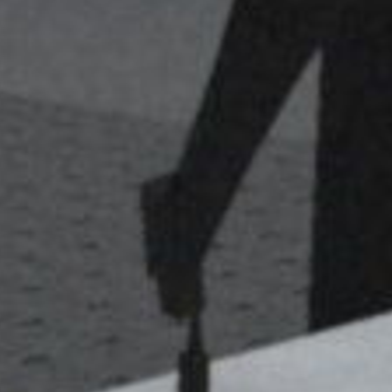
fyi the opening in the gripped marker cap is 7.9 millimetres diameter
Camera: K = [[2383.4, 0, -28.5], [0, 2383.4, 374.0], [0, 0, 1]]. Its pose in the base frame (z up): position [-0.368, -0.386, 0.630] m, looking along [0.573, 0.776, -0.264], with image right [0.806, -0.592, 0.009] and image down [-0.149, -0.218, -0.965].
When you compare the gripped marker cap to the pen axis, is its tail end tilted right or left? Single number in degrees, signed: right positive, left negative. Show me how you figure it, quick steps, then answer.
Lower end at [182, 306]
30 mm back along its center line: [173, 191]
If it were straight, that would be at [186, 167]
The difference has a component of 12.1 px left
At about 4.84 px/mm, that's 12.1 / 4.84 = 2.5 mm
Its tail end leans asin(2.5 / 30) = 5° that way, so its lower end points right
=> -5
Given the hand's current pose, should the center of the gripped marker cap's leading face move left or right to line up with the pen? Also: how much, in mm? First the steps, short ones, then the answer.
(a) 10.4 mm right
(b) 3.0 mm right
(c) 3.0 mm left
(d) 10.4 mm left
Lower end at [182, 306], pen at [195, 316]
Gap along the axis ≈ 2.1 mm
Pushed straight on, it lands at [181, 315]
Its miss has a component of 13.9 px left
Scale that way ≈ 4.71 px/mm
Offset = 13.9 / 4.71 = 3.0 mm
=> b
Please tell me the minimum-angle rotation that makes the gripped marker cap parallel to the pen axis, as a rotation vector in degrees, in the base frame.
[-15, 20, 0]
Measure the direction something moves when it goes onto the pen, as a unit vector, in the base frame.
[0.00, 0.00, -1.00]
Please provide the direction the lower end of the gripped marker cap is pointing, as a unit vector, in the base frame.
[0.34, 0.26, -0.90]
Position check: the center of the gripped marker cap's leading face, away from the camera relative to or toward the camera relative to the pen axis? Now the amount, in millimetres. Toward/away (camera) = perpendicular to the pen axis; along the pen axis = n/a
Unclear from this view: probably between 6.0 mm toward and 8.0 mm away. A closer look or another angle would help.
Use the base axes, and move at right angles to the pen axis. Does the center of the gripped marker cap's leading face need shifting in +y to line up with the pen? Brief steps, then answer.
Move right ≈ 3.0 mm, along [0.75, -0.67, 0.00]
Move away from the camera ≈ -0.2 mm, along [0.67, 0.75, 0.00]
y: 3.0 × -0.67 + -0.2 × 0.75 = -2.2 mm
=> No
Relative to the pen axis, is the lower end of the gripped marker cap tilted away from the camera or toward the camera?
Away
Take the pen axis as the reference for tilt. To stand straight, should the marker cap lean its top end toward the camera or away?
away
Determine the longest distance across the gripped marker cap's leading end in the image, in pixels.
46 px
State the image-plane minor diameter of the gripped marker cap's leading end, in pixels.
29 px
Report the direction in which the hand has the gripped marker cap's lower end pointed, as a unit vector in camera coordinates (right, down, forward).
[0.12, 0.76, 0.63]
